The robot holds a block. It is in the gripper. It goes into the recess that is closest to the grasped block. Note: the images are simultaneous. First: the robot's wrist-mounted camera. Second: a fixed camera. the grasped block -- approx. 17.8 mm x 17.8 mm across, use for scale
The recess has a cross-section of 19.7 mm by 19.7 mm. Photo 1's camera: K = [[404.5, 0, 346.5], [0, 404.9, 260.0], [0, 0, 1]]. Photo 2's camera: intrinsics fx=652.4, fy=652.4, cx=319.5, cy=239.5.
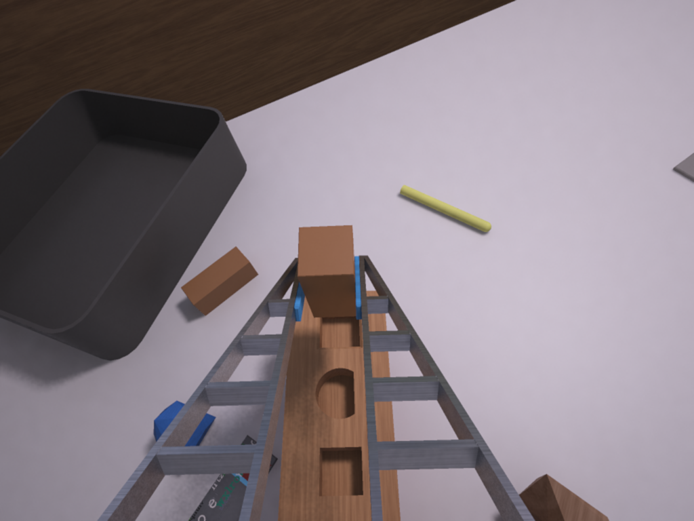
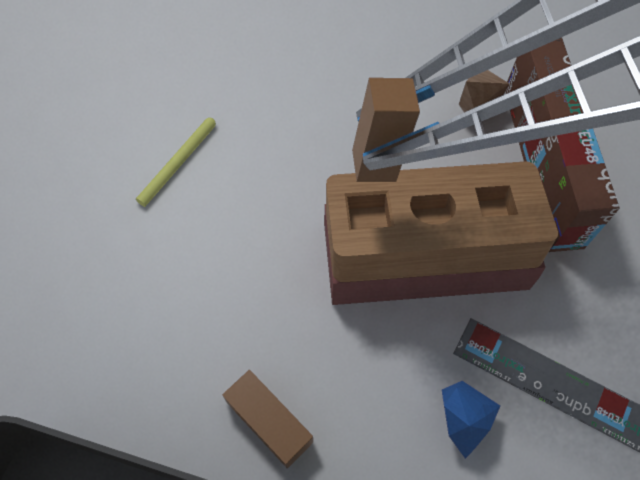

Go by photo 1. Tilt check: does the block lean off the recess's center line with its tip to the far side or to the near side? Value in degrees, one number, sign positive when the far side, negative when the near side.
+6

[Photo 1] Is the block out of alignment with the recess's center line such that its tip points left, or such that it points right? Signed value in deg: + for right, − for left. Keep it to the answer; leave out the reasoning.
+1

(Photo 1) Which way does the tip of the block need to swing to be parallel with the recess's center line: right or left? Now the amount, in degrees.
Left, 1 deg
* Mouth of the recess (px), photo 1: (339, 327)
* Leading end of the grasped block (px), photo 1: (335, 296)
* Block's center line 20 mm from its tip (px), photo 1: (331, 279)
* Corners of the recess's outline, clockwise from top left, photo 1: (320, 309), (358, 308), (360, 345), (319, 346)
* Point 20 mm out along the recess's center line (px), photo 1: (337, 310)
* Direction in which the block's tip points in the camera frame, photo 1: [0.04, 0.42, 0.91]
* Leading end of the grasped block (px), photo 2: (373, 166)
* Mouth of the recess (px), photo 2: (369, 209)
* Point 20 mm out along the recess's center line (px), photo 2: (371, 185)
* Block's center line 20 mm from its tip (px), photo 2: (382, 136)
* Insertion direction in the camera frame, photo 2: [0.00, 0.53, 0.85]
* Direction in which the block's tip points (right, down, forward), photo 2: [-0.11, 0.53, 0.84]
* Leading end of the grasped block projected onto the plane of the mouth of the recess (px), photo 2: (369, 209)
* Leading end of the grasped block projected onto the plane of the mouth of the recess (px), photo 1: (339, 327)

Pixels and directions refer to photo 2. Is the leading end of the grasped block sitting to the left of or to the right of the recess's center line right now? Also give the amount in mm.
0 mm

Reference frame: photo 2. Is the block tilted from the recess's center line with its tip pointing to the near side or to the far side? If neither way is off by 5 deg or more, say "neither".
neither
